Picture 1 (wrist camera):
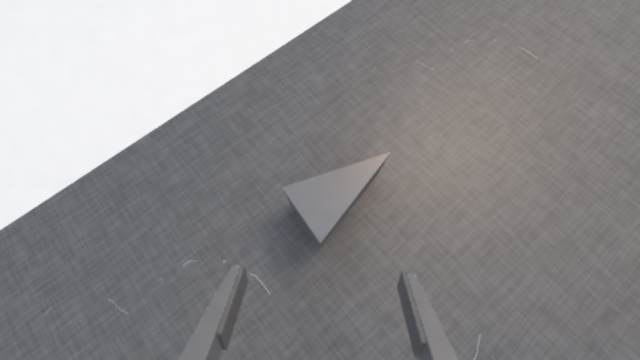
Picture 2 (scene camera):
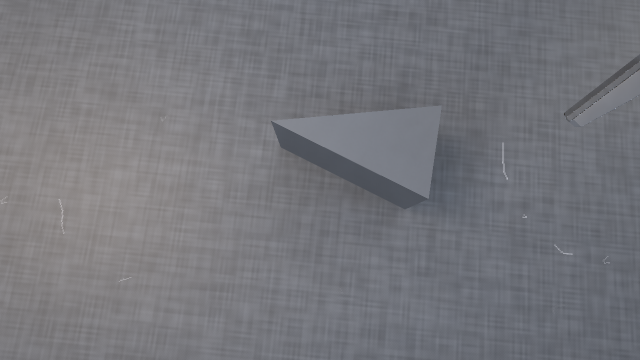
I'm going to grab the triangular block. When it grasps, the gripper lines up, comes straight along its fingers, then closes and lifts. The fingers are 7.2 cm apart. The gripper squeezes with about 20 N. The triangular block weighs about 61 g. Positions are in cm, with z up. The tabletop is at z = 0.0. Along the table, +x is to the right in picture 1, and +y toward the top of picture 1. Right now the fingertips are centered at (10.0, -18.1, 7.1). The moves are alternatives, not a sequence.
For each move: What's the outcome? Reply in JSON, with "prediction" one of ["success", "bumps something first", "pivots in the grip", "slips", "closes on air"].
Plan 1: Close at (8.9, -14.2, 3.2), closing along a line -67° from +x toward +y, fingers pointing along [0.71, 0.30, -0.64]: {"prediction": "success"}
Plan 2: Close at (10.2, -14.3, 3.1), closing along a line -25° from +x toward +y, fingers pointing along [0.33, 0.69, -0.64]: {"prediction": "success"}
